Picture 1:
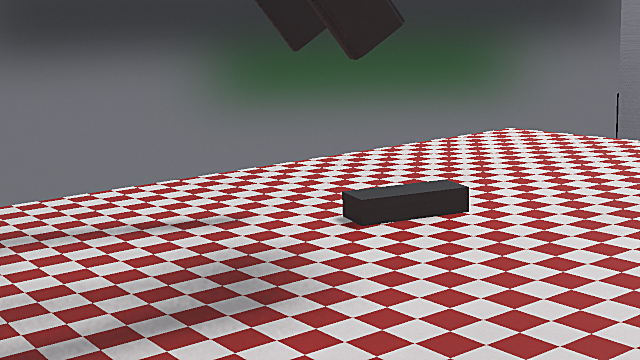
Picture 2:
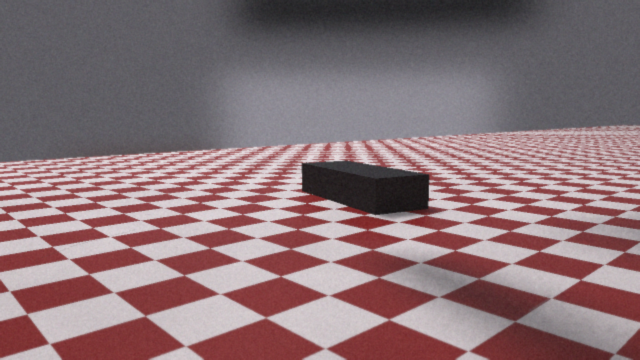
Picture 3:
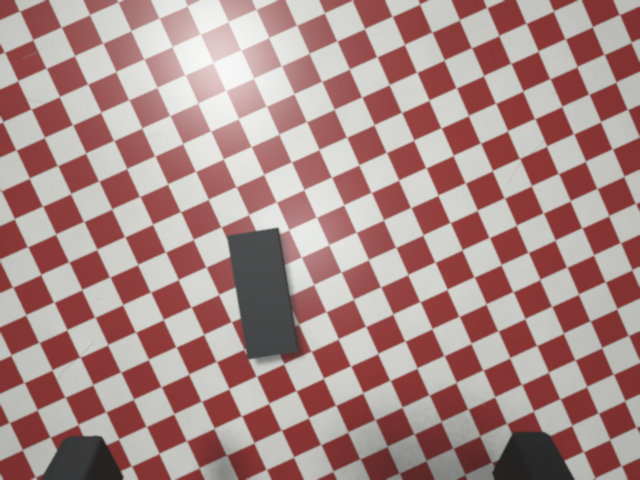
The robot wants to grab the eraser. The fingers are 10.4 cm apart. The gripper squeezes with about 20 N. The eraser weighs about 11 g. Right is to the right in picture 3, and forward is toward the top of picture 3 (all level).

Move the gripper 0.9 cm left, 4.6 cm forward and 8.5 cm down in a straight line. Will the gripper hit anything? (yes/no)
yes
